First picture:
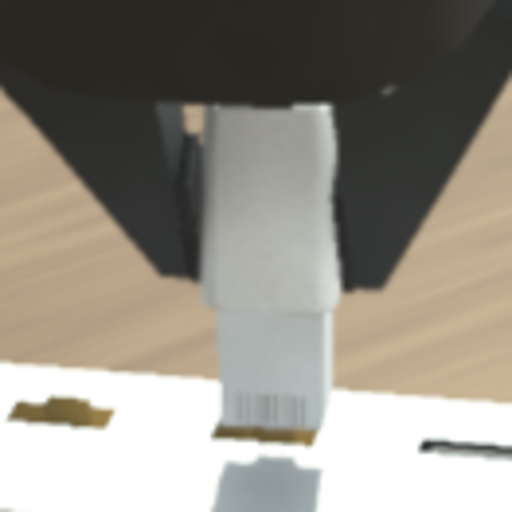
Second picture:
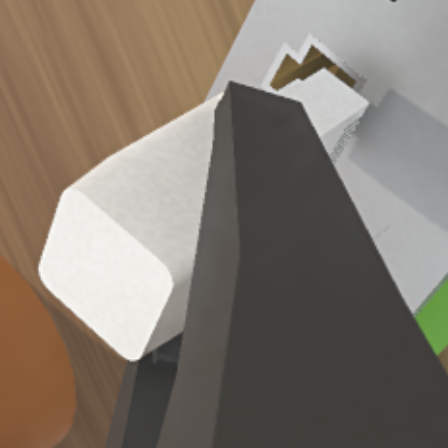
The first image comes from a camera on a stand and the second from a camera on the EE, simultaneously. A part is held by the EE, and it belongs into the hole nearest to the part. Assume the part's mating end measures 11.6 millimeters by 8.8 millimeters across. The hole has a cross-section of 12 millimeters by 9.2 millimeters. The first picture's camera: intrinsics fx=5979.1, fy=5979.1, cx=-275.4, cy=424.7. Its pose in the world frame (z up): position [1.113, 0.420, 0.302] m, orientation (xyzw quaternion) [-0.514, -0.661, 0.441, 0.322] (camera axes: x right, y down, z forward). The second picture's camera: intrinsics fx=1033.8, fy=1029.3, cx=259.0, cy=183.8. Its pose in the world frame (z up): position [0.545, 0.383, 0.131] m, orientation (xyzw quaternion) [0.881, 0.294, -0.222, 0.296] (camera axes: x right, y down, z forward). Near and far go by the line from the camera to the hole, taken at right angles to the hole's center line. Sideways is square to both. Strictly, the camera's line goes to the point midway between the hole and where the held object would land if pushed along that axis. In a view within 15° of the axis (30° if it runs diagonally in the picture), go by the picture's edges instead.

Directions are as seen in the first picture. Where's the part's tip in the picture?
(275, 416)
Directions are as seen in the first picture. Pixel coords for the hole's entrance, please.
(265, 432)
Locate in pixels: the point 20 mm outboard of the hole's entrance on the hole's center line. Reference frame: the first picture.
(267, 265)
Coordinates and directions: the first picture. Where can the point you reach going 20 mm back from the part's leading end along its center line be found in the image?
(274, 247)
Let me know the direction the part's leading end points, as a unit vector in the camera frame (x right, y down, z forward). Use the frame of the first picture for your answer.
[0.04, 0.91, 0.40]
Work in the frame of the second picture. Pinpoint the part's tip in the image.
(327, 121)
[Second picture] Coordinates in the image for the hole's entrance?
(312, 98)
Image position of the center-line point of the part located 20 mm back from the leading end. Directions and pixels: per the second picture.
(225, 191)
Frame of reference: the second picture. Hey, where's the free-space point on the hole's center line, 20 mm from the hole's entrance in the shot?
(213, 160)
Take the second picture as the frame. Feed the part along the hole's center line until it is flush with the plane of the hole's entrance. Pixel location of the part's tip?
(345, 110)
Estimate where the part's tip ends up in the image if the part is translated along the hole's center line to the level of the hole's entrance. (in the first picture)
(274, 448)
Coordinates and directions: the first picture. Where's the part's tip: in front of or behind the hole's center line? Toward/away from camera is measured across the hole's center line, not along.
In front
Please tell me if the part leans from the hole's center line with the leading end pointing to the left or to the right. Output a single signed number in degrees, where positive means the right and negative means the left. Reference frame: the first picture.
1
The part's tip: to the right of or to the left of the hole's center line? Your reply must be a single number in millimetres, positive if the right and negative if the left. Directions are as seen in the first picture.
1.0
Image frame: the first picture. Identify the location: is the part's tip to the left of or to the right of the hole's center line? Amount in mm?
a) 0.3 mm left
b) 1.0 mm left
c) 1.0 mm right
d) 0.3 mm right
c
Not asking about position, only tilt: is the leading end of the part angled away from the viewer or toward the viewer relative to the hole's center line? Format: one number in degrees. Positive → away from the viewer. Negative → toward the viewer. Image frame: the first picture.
0
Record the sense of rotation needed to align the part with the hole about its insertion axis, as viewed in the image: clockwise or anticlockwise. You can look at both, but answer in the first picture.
clockwise
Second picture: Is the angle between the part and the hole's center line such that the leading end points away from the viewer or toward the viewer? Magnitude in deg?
1 degree toward
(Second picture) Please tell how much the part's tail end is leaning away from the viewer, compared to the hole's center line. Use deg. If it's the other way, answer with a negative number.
1
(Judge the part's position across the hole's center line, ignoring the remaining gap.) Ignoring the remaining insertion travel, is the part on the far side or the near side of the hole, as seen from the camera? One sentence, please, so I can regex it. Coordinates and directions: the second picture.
It is on the near side.
